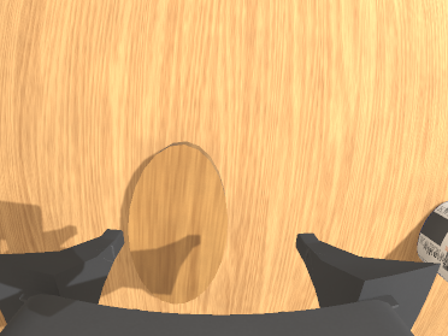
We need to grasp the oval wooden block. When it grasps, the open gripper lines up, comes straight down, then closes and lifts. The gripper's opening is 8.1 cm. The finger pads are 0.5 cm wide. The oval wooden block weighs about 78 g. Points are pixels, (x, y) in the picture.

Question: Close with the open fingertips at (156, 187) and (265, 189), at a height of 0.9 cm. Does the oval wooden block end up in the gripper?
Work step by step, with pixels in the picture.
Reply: Way in: a finger hits the oval wooden block at (143, 184).
Answer: No
